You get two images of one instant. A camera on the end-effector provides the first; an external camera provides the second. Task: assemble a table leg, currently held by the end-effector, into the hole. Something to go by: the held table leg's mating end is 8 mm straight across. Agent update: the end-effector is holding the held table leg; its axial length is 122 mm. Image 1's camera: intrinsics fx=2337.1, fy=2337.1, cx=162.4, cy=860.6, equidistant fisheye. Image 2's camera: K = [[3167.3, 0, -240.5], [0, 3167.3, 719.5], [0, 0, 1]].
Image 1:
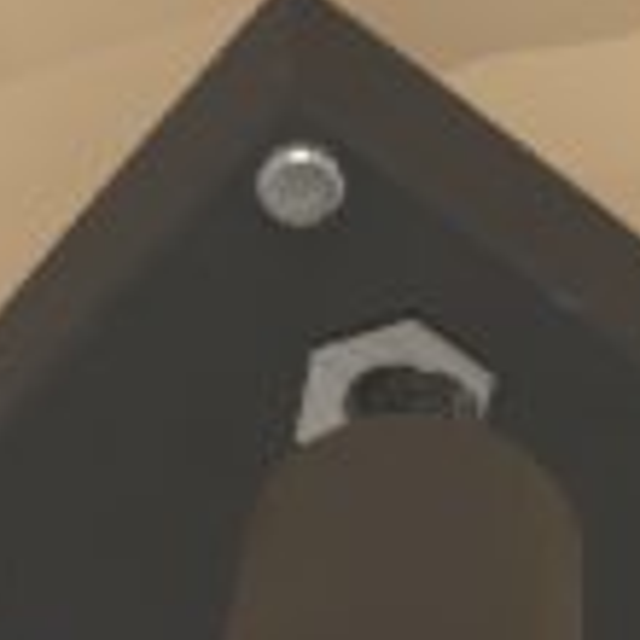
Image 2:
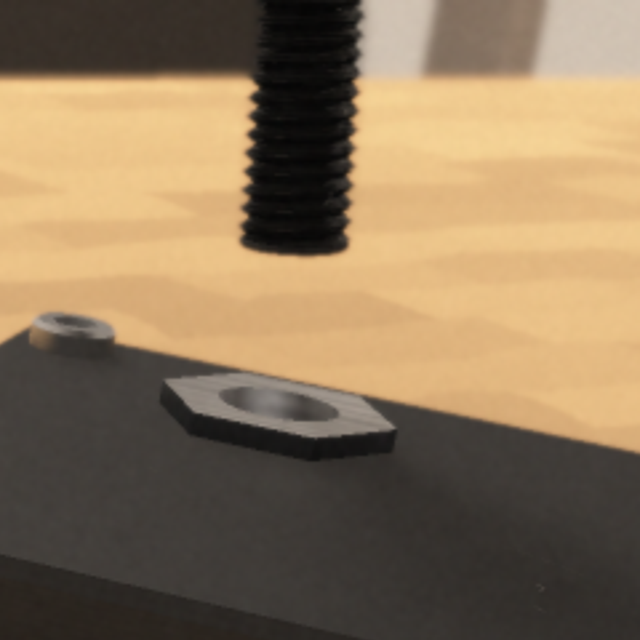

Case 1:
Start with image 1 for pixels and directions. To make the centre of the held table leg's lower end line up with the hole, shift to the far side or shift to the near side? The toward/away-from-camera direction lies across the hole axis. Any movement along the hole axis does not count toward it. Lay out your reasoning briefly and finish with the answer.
Image 1: leading end at [427, 411], hole at [394, 407]
Image 2: leading end at [293, 247], hole at [278, 404]
Let g be the gap along the axis, d the offset away from image 1's camera, and s the offset to the right in image 1
s ≈ 2.6 mm
In image 1 it looks 0.4 mm out along the axis: 0.54 g + 0.84 d - 0.01 s = 0.4
In image 2 it looks 10.9 mm out along the axis: 0.97 g - 0.19 d + 0.13 s = 10.9
Solving: g = 9.8 mm, d = -5.8 mm
Final answer: far side

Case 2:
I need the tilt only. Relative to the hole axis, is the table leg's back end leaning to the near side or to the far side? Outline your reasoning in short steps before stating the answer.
Leading end at [427, 411]
20 mm back along its center line: [414, 556]
If it were straight, that would be at [439, 571]
The difference has a component of 15.5 px to the near side
At about 11.73 px/mm, that's 15.5 / 11.73 = 1.3 mm
Its back end leans asin(1.3 / 20) = 4° that way, so its leading end points to the far side
Final answer: near side

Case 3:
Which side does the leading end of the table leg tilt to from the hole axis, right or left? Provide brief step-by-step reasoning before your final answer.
Leading end at [427, 411]
20 mm back along its center line: [414, 556]
If it were straight, that would be at [439, 571]
The difference has a component of 24.8 px left
At about 14.66 px/mm, that's 24.8 / 14.66 = 1.7 mm
Its back end leans asin(1.7 / 20) = 5° that way, so its leading end points right
Final answer: right
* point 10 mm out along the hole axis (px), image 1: [398, 478]
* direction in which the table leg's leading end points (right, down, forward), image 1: [0.14, -0.65, 0.75]
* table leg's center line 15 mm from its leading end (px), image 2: [309, 29]
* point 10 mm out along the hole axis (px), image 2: [304, 262]
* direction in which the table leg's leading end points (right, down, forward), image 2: [-0.02, 0.95, 0.32]
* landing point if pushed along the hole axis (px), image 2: [268, 381]
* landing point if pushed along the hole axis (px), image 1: [422, 344]
